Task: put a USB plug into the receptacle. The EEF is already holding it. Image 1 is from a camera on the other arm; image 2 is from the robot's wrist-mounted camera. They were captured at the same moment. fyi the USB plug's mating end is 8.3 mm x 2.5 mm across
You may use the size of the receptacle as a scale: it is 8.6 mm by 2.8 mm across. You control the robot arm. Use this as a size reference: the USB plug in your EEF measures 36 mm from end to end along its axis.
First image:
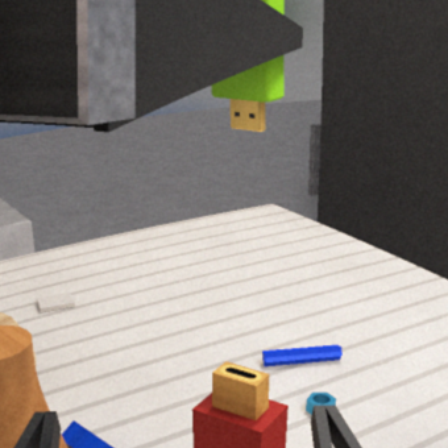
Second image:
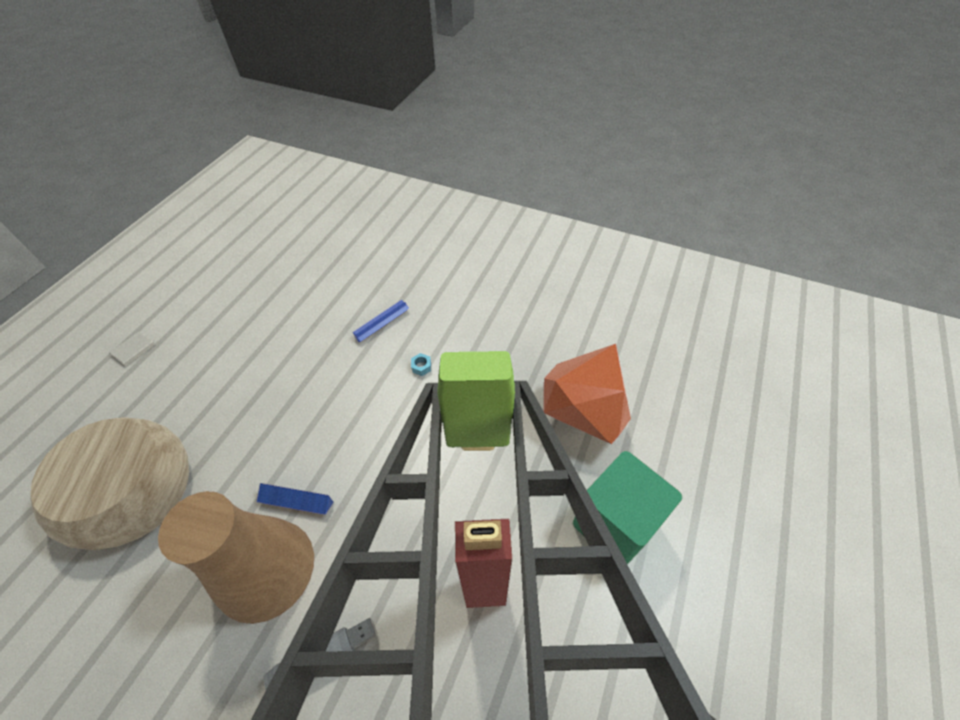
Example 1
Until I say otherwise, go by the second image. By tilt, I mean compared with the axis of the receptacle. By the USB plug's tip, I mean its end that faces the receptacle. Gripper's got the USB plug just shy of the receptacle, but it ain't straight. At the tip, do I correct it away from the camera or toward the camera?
Toward
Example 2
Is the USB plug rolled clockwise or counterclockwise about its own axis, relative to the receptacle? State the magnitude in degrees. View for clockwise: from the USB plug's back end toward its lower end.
Clockwise, 2°
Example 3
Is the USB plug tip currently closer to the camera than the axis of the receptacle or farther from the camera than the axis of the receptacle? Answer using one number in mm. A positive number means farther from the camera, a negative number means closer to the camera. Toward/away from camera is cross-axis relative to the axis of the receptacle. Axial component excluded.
+2.6
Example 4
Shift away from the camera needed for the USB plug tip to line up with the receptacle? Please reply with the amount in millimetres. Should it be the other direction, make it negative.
-2.6
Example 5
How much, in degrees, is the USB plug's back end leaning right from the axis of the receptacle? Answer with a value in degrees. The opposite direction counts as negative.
0
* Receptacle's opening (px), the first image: [240, 373]
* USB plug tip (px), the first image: [247, 129]
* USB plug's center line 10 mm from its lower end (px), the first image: [247, 83]
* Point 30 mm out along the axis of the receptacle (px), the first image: [241, 257]
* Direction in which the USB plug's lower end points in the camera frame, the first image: [0.03, 0.84, 0.55]
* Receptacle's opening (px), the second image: [482, 531]
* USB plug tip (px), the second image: [478, 446]
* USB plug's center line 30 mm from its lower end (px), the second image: [476, 381]
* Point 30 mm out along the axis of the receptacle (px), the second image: [481, 499]
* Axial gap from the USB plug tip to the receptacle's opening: 58.9 mm
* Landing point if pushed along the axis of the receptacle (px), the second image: [482, 523]
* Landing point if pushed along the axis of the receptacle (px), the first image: [245, 368]
